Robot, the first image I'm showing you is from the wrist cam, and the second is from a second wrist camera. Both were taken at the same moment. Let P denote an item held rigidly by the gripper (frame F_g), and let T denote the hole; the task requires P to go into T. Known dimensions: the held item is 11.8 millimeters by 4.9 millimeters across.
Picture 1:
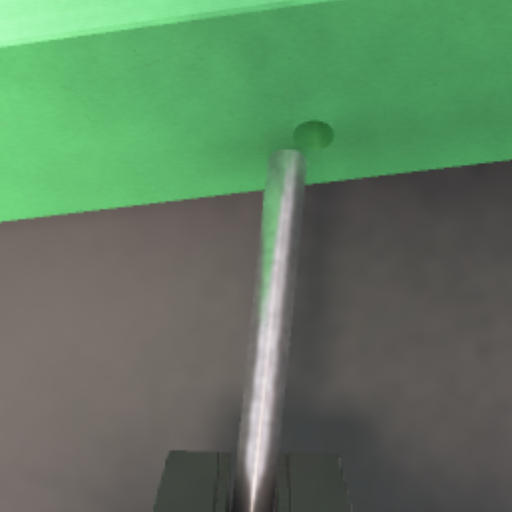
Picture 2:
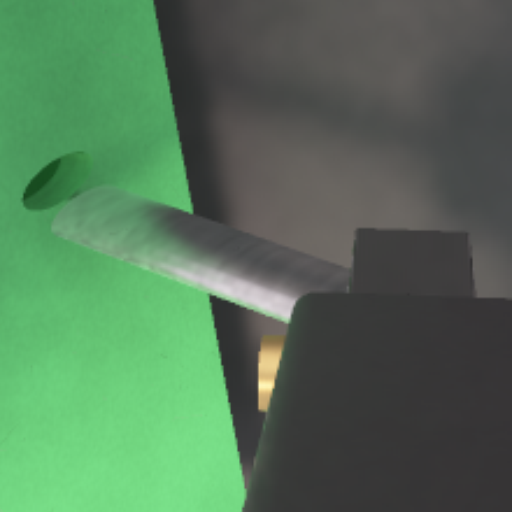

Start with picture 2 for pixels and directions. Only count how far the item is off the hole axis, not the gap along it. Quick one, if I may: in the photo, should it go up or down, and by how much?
Up, 2.9 mm

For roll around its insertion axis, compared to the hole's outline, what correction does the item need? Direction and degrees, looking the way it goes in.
Counterclockwise 6°

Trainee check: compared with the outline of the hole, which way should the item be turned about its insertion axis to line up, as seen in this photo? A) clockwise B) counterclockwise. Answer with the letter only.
B

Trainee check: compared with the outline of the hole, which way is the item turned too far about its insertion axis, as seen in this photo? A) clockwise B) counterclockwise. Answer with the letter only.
A

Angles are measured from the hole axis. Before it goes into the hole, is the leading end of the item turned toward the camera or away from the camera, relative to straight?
toward

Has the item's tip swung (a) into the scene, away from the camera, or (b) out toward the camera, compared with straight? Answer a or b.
b

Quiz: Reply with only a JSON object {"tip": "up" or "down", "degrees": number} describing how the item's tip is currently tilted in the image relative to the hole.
{"tip": "up", "degrees": 10}

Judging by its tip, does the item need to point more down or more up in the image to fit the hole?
down

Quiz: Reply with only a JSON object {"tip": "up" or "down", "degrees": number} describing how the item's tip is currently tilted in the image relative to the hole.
{"tip": "up", "degrees": 10}

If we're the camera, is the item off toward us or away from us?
away from us
